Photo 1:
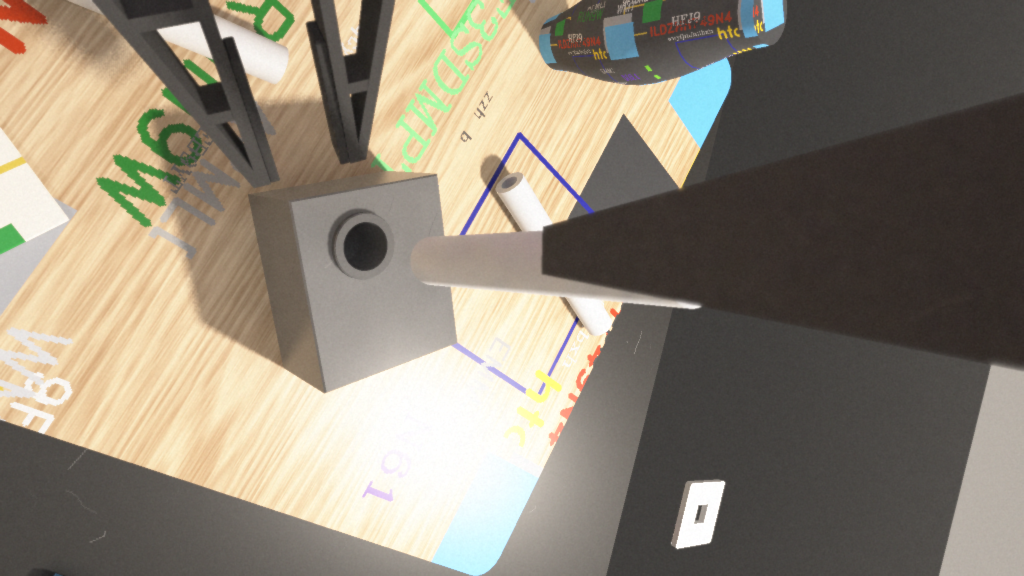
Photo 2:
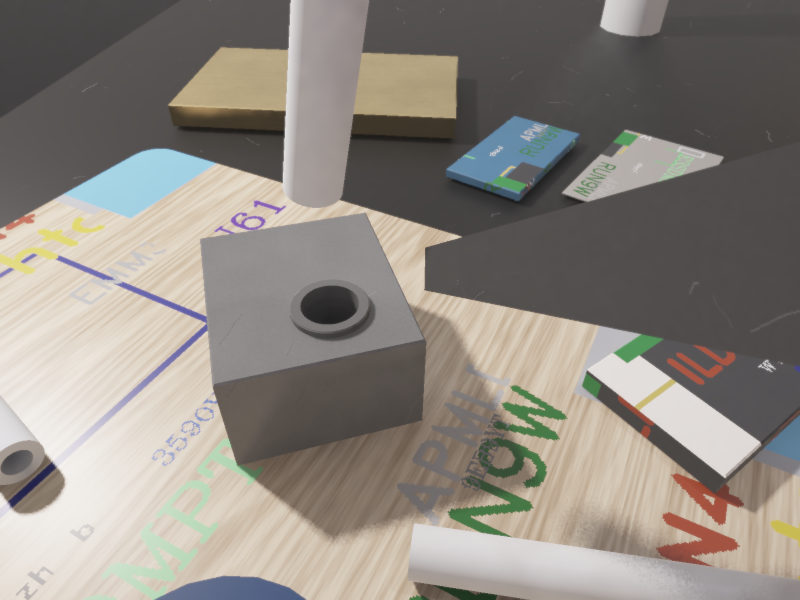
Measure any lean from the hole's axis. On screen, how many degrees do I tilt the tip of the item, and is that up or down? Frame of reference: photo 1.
5°, up

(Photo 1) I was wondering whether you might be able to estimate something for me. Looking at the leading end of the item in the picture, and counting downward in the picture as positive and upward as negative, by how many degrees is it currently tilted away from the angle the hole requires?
+5°

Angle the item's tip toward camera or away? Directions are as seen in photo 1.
toward

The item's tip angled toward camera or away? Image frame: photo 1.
away

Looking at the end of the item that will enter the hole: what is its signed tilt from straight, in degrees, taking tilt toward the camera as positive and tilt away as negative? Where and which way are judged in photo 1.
-11°

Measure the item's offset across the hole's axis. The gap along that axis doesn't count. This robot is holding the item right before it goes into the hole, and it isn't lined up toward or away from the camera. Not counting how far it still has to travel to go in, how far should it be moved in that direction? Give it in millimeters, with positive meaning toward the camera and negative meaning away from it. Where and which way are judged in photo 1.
+1.3 mm

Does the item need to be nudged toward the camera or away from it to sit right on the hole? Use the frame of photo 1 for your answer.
Toward it
